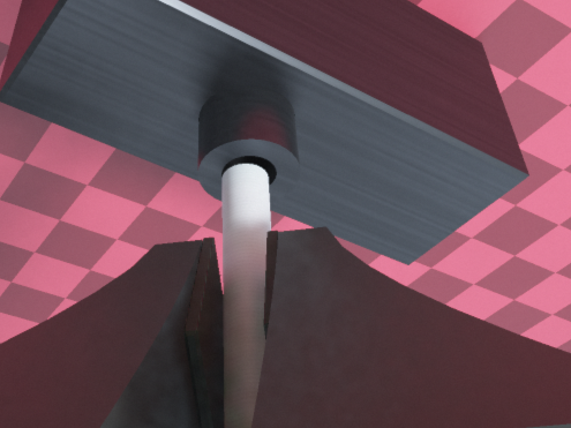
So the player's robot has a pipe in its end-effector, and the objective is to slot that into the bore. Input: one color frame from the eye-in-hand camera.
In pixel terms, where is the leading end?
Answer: (245, 179)
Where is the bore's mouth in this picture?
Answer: (249, 174)
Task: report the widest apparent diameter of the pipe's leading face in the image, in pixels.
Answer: 46
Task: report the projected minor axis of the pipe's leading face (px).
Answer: 30
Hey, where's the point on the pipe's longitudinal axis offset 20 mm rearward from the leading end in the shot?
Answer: (249, 300)
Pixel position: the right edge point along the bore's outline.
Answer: (276, 173)
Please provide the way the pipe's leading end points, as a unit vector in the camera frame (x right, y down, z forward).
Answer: [-0.03, -0.69, 0.73]
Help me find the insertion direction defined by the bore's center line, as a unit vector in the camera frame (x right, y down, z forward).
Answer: [-0.03, -0.69, 0.72]
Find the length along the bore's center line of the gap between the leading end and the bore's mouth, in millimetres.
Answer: 0.9
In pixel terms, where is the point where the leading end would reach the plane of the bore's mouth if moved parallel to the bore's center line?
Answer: (244, 174)
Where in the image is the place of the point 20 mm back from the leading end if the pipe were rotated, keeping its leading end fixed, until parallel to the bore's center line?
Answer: (249, 300)
